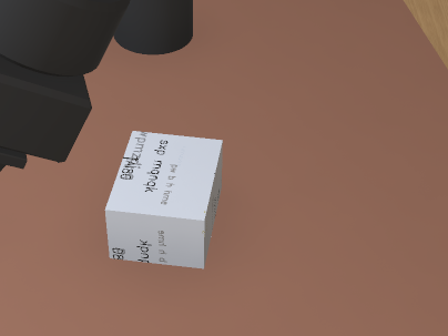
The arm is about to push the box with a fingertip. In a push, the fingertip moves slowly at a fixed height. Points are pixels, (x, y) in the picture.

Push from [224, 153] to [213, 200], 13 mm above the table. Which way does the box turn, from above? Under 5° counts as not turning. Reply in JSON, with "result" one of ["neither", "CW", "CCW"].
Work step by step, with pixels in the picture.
In the picture, it goes mostly down.
The center of mass is at [167, 197]. Projected to the push's height, it's at [167, 204].
The push's line passes right of the center of mass.
Pushing down, right of the center of mass, turns it clockwise.
Answer: {"result": "CW"}
